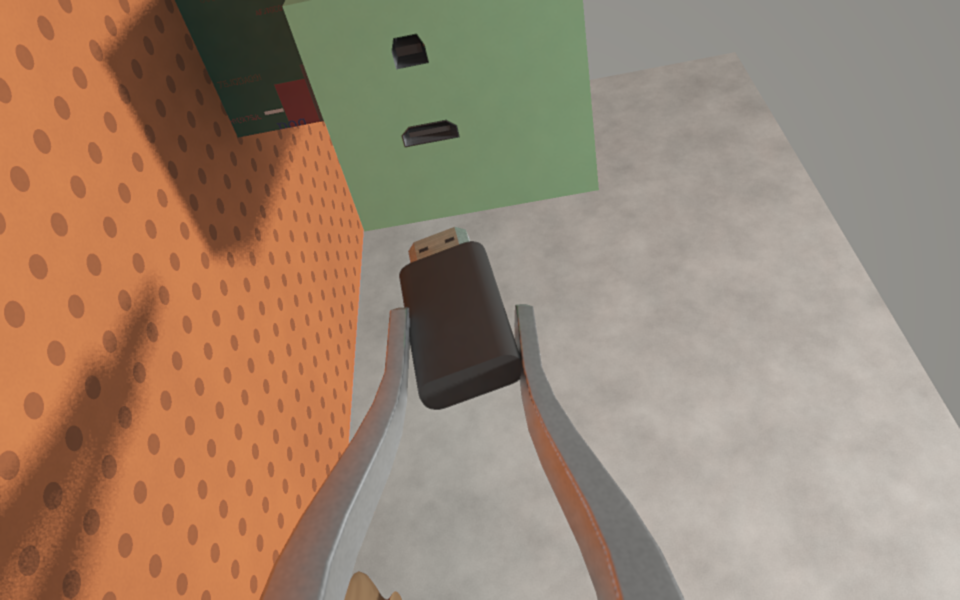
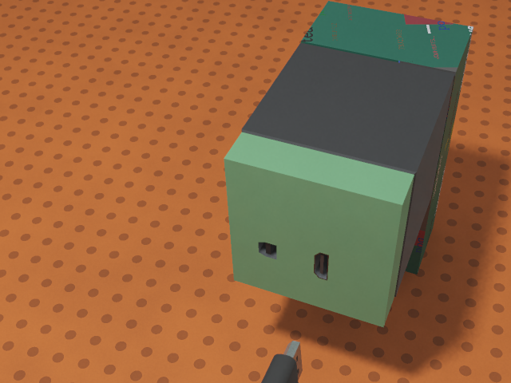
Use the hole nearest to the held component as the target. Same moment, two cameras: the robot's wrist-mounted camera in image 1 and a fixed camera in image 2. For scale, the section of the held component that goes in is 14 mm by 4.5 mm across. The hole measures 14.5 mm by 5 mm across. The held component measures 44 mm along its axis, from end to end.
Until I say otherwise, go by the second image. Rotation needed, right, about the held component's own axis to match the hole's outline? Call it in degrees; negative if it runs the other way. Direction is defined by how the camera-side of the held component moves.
7
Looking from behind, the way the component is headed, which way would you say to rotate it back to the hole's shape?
Clockwise.
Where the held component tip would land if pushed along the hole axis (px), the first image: (438,149)
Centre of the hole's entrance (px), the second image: (321,265)
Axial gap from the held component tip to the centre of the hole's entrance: 42.2 mm
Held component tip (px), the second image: (295,354)
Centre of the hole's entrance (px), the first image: (429,132)
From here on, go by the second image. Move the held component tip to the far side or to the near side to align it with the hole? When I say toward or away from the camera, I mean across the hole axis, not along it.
Far side
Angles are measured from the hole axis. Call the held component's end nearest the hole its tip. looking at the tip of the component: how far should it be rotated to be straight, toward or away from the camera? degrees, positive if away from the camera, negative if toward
-9°
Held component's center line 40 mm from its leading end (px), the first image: (468,367)
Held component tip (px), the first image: (437,241)
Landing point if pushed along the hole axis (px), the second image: (334,267)
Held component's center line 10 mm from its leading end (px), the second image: (285,375)
